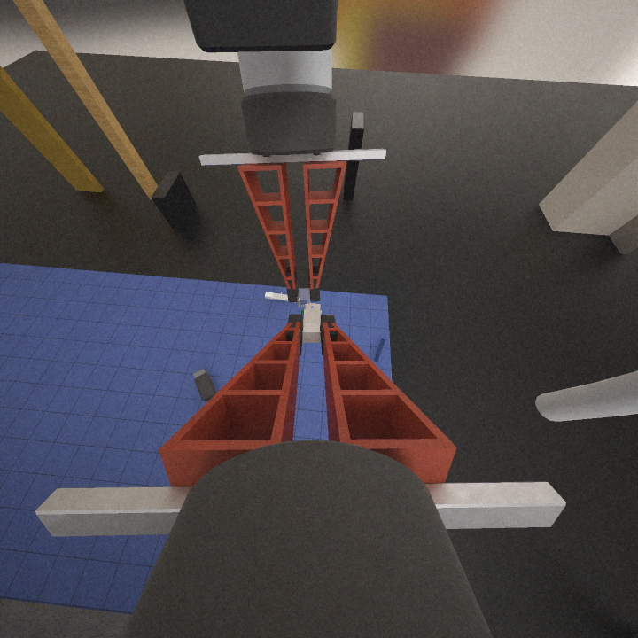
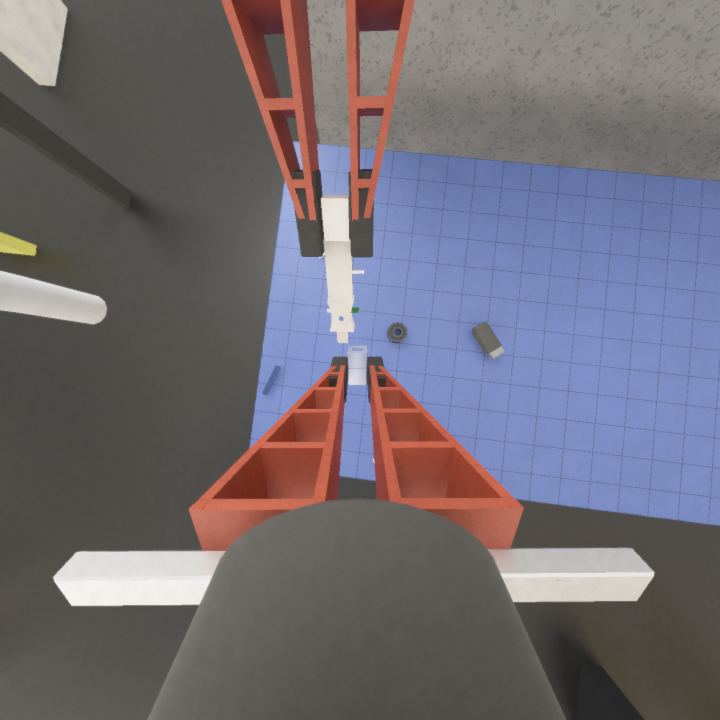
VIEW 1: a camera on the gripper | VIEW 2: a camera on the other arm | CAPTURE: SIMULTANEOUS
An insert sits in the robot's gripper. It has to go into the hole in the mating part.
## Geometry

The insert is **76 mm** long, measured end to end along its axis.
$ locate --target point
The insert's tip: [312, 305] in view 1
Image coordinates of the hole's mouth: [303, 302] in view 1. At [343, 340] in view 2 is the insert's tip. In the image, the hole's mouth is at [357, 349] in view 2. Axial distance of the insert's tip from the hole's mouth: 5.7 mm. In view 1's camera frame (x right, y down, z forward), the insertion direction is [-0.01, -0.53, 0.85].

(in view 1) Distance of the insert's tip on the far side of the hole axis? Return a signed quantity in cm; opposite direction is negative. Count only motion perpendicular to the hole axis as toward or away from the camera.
-0.10
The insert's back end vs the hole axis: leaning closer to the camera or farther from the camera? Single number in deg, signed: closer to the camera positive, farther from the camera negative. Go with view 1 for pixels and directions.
13
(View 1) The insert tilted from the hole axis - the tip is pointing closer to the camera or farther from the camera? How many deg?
13° farther
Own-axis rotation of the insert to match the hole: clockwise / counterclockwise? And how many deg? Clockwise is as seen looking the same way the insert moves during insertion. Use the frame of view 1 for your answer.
Unclear from this view: somewhere between 16° clockwise and 24° counterclockwise. I'd look again from closer, or from another side.
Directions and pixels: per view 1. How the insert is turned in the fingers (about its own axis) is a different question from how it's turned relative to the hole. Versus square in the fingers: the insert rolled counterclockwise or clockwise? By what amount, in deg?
Hard to tell from this view: somewhere between 31° clockwise and 9° counterclockwise. I'd look again from closer, or from another side.
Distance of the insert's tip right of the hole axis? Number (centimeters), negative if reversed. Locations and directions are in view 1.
0.87
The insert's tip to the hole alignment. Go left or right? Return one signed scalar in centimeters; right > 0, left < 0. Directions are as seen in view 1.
-0.87
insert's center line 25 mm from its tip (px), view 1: [312, 313]
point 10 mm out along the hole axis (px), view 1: [303, 307]
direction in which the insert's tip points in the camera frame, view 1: [-0.01, -0.33, 0.94]
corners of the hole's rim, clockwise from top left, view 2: [351, 347], [363, 347], [363, 350], [351, 350]
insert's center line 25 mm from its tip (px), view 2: [341, 304]
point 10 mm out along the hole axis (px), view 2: [357, 334]
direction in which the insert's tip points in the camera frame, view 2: [0.00, 0.75, 0.66]
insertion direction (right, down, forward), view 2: [-0.01, 0.88, 0.48]
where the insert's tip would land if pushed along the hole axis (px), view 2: [343, 349]
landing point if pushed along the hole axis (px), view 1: [312, 302]
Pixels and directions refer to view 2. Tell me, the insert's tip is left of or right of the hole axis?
left
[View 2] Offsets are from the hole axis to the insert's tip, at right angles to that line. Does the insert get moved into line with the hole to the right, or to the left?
right
